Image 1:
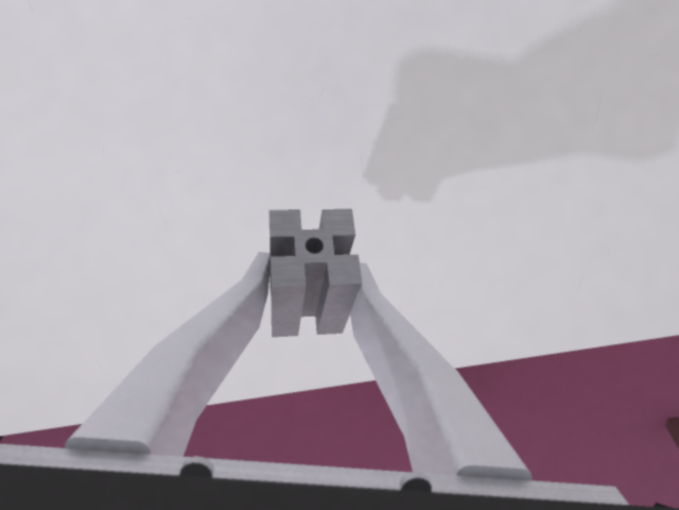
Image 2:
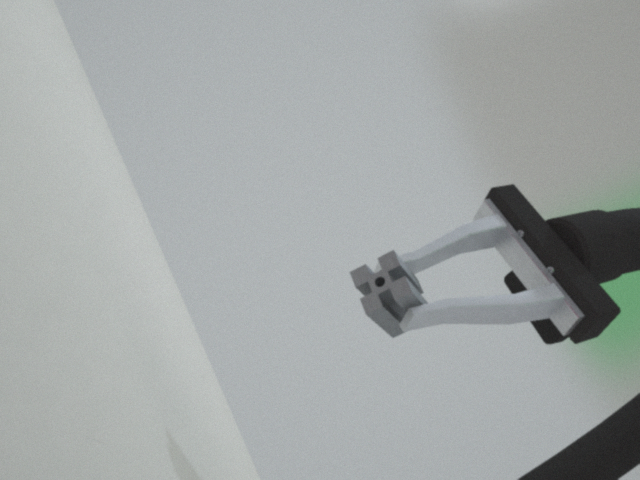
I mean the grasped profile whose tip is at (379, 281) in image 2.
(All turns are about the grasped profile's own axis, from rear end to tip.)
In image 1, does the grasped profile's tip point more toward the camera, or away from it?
Away
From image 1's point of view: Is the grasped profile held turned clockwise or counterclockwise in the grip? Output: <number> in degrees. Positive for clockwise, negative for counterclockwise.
-9
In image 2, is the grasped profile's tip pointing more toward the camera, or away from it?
Toward
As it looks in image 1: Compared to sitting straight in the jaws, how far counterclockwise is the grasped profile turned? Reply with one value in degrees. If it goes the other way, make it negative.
9
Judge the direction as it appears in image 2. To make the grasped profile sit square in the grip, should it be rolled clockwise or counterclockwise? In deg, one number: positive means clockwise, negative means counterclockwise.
-9
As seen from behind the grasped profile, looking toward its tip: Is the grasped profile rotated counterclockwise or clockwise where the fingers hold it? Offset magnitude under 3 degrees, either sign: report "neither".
Counterclockwise
